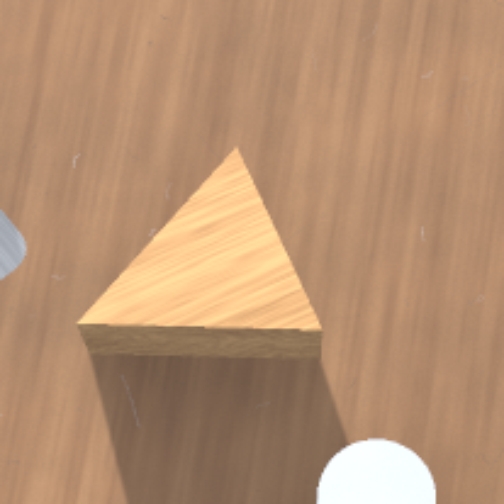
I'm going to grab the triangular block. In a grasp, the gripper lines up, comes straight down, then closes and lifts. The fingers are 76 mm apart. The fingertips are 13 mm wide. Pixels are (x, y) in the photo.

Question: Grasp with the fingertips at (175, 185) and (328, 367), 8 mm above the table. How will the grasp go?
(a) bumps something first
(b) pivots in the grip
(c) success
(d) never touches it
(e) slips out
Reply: c
